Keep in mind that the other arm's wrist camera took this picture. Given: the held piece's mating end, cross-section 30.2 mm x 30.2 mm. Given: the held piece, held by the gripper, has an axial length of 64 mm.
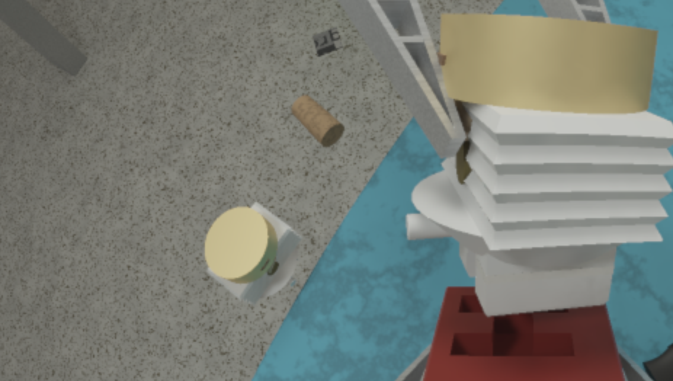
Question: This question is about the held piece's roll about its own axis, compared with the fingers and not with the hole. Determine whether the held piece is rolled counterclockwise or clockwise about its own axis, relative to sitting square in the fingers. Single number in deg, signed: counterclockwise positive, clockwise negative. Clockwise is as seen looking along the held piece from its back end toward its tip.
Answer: -16.2
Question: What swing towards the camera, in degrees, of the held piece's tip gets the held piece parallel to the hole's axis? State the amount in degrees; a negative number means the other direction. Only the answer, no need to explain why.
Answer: 0.3
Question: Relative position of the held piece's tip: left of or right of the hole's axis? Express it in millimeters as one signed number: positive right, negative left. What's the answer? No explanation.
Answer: 4.2
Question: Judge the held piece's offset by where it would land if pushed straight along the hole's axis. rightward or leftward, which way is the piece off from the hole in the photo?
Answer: rightward
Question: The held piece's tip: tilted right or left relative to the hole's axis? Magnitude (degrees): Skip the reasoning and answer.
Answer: 3.7 degrees left
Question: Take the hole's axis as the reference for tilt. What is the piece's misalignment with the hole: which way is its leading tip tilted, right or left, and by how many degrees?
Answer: Left, 3.7 degrees
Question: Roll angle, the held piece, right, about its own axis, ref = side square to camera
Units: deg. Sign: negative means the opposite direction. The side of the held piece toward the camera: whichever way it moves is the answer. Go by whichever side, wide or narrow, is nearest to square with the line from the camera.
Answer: 19.2
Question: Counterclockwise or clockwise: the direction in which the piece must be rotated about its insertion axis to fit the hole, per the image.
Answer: clockwise
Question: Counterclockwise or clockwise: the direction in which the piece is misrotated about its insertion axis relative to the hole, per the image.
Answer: counterclockwise
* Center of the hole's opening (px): x=513, y=322
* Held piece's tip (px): x=529, y=281
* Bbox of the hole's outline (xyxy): [451, 294, 573, 356]
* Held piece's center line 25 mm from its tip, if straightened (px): x=529, y=187
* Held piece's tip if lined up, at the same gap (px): x=512, y=281
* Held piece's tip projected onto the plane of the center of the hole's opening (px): x=528, y=322
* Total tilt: 3.7 degrees
